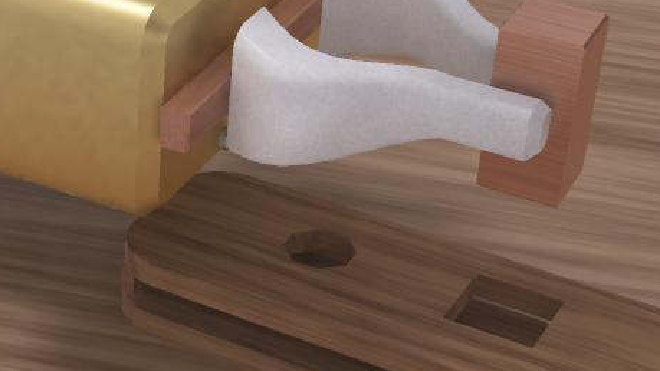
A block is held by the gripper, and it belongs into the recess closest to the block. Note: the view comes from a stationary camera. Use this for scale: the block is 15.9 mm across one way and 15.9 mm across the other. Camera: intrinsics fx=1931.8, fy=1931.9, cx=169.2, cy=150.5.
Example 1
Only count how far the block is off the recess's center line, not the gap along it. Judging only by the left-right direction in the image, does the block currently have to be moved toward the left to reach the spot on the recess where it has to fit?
Yes

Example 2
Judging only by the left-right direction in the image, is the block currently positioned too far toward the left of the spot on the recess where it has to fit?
No

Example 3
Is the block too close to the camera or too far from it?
Too far

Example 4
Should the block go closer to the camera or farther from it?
Closer
